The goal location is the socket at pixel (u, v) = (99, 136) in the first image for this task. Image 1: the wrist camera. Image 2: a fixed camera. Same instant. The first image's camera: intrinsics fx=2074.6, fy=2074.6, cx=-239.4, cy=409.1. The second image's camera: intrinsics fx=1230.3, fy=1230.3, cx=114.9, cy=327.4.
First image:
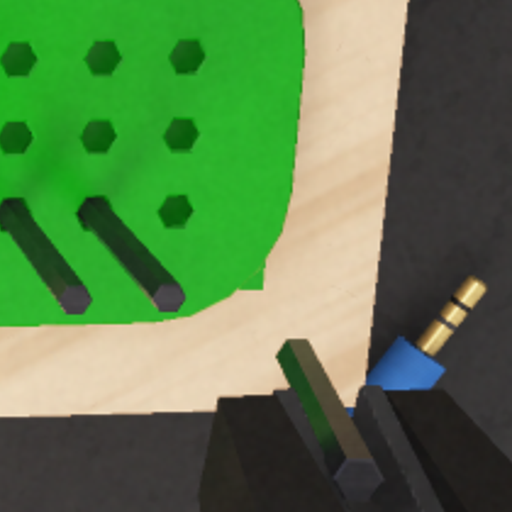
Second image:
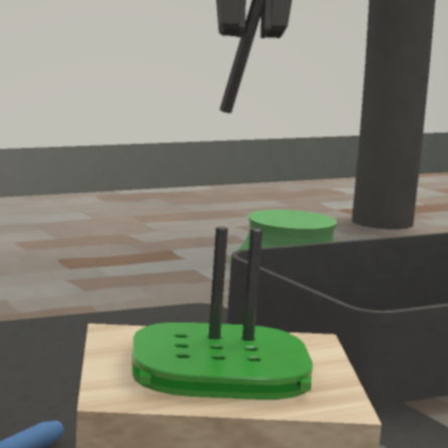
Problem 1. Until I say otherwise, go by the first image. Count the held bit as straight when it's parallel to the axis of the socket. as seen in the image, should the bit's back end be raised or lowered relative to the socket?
it should be lowered.
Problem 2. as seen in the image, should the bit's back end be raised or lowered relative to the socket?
it should be lowered.
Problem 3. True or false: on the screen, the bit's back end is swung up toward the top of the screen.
True
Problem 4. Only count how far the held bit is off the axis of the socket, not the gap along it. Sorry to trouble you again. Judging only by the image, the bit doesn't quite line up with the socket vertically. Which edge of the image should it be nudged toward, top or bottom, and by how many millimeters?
Top, 4 mm
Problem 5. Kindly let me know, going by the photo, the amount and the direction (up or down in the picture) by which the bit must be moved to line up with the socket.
Up, 4 mm
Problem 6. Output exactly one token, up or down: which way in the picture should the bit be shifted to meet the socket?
up
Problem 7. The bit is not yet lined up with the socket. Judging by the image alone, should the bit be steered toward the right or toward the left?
Toward the left
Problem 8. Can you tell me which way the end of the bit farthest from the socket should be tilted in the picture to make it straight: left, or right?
Right
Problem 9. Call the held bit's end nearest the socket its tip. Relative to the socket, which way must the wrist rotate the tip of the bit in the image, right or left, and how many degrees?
Left, 12 degrees
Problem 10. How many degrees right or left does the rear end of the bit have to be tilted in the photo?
12° right.
